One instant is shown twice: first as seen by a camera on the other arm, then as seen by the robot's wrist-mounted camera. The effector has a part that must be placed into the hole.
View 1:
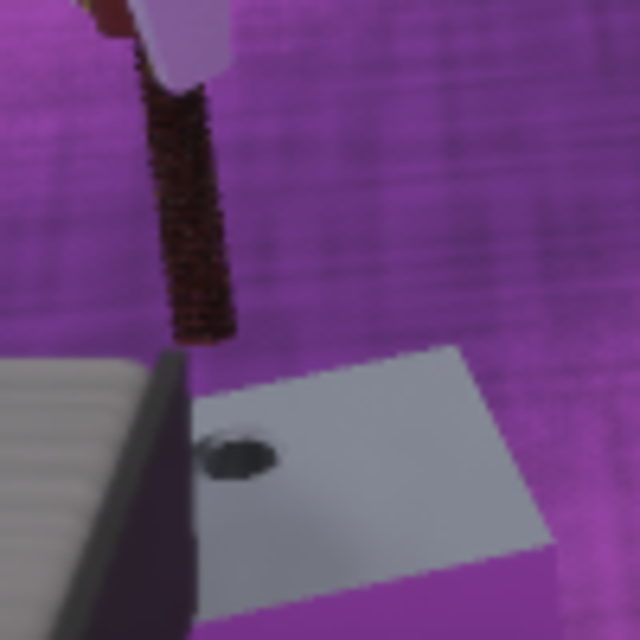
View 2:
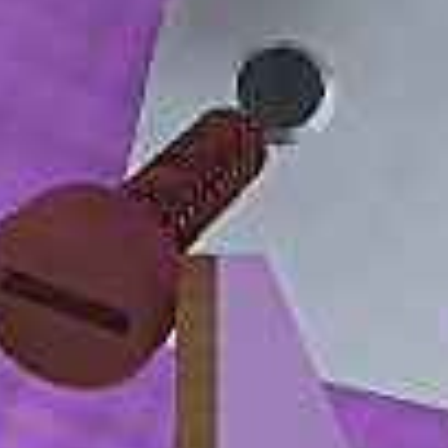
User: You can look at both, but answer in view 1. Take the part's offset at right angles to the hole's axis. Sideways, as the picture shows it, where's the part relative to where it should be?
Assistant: Too far left
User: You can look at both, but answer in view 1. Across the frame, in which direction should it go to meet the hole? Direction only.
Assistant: right
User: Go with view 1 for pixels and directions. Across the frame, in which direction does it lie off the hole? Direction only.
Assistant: left
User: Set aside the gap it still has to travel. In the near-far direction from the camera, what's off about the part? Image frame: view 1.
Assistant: It's too far from the camera.
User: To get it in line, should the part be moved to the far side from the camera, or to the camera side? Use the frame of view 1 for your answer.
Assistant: To the camera side, 3.2 mm.
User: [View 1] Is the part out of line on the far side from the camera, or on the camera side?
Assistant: On the far side from the camera, 3.2 mm.
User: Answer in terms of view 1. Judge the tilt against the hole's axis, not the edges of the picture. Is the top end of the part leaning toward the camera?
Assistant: No
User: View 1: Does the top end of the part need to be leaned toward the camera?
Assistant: Yes
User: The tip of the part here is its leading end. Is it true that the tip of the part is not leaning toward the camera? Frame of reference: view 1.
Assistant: No
